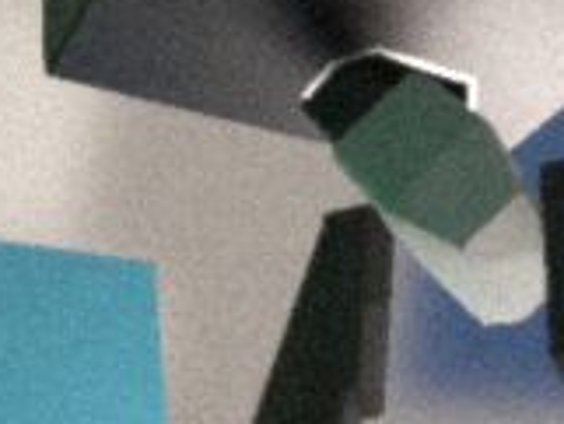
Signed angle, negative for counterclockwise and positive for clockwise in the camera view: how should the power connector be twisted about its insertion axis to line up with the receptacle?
-32°

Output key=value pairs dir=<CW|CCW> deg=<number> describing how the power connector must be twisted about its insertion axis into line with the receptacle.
dir=CCW deg=32

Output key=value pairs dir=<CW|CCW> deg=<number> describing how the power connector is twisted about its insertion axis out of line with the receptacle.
dir=CW deg=32

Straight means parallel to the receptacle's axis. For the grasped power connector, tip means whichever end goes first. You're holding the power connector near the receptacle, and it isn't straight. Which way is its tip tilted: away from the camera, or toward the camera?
away

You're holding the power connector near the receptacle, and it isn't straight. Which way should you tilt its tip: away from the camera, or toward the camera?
toward

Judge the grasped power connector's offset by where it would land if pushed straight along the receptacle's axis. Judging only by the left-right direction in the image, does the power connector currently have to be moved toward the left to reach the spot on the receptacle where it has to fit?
No

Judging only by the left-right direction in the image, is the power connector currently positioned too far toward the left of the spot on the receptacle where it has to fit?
Yes

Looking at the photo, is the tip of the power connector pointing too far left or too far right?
It's pointing too far left.
